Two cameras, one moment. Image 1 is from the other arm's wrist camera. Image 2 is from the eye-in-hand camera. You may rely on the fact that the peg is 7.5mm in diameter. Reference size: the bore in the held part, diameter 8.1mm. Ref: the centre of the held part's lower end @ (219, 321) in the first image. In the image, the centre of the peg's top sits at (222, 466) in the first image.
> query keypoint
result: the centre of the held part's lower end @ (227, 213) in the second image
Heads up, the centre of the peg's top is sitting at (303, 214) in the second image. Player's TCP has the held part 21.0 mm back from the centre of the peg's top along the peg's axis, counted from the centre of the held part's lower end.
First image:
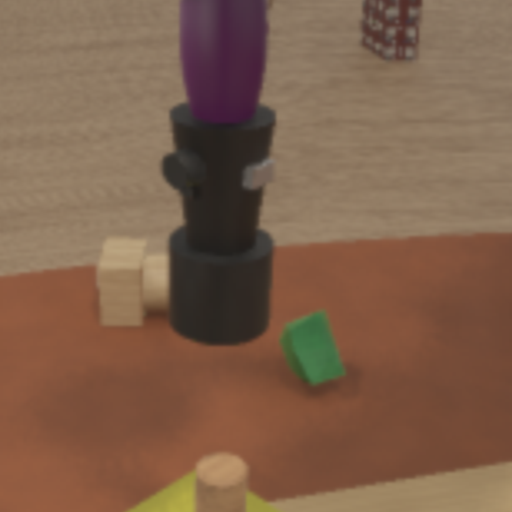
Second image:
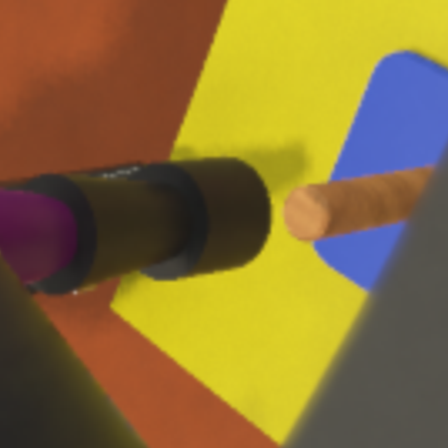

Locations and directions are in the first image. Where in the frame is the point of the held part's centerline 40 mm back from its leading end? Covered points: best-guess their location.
(223, 25)

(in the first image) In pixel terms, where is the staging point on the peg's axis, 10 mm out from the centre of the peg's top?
(225, 408)

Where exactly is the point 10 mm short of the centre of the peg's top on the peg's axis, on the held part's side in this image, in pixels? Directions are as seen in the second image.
(257, 221)

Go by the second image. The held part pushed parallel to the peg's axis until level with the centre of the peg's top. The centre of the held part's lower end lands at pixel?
(327, 197)

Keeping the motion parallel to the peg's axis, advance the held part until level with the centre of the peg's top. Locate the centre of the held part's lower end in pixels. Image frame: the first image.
(214, 447)

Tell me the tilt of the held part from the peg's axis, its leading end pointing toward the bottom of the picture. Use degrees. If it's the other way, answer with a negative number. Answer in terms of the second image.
0

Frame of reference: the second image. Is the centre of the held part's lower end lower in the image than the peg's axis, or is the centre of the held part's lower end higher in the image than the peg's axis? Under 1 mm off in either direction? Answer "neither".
higher

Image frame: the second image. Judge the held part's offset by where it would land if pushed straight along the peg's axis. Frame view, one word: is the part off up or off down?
up

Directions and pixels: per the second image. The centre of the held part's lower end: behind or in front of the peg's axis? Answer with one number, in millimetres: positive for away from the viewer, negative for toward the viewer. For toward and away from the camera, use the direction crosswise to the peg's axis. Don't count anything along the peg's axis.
-4.2

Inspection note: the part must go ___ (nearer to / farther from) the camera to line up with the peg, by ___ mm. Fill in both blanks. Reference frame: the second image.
Farther from, 4.2 mm
